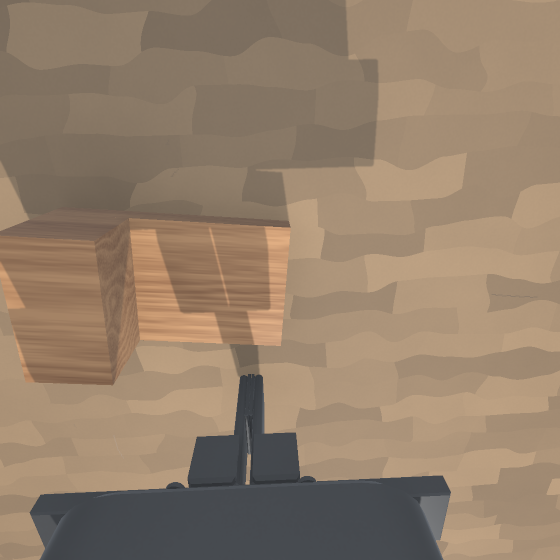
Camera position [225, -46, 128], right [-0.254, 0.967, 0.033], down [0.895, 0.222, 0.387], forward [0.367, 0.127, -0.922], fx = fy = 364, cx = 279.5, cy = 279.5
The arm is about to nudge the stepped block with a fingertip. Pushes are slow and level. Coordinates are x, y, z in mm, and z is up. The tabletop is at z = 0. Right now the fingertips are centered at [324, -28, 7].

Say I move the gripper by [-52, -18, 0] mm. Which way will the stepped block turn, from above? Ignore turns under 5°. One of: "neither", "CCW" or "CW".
CCW

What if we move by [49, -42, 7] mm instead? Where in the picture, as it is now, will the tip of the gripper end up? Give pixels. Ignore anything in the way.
[130, 475]

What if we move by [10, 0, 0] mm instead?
[246, 411]

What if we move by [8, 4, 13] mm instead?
[258, 431]
